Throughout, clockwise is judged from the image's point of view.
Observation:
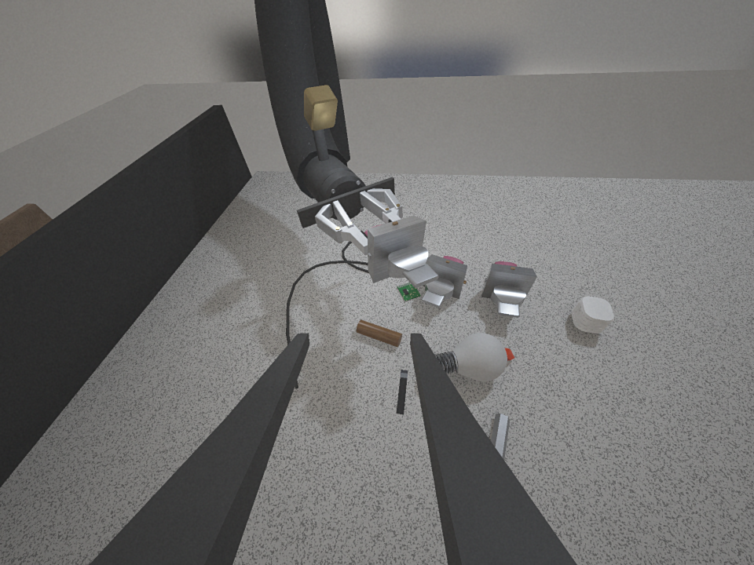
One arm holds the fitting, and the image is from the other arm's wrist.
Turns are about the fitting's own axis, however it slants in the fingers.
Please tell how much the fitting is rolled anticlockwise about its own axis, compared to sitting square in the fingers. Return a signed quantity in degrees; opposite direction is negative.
-6
